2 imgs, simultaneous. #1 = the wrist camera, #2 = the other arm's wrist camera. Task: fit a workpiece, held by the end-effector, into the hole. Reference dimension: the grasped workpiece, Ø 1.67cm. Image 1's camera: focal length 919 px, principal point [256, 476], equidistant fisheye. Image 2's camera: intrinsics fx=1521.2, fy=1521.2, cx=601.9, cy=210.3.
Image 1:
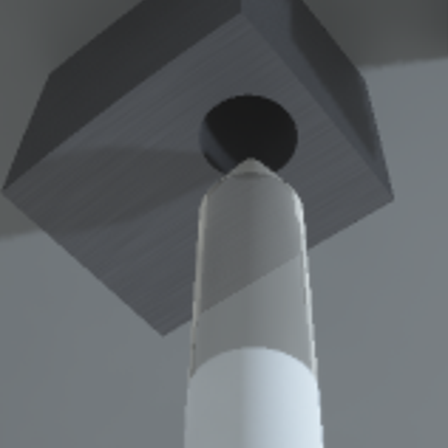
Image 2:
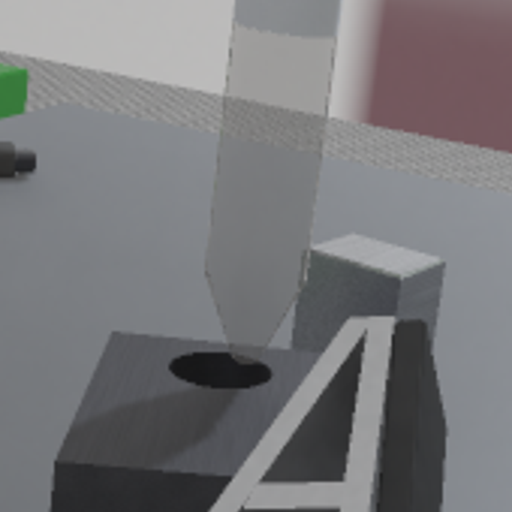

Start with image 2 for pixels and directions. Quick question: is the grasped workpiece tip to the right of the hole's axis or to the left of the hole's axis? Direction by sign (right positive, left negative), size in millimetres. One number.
4
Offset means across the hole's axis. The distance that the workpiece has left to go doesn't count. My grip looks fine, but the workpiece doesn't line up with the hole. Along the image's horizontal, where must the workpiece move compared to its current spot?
To the left of it.
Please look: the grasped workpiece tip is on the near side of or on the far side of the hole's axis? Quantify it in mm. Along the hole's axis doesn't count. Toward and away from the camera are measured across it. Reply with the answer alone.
Near side, 2 mm
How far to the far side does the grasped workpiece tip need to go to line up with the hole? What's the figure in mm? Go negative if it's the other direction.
2
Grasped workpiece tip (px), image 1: [251, 169]
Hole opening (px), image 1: [248, 138]
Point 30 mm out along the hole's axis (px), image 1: [248, 233]
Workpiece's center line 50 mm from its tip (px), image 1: [252, 359]
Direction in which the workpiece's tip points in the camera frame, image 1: [-0.01, -0.76, 0.65]
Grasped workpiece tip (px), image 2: [245, 359]
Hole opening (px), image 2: [220, 370]
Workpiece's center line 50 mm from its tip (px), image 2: [280, 70]
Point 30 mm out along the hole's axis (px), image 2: [240, 201]
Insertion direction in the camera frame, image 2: [-0.17, 0.96, 0.23]
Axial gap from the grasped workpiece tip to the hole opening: 3 mm
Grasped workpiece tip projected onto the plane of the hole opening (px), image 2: [243, 377]
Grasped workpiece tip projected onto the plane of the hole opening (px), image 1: [250, 160]
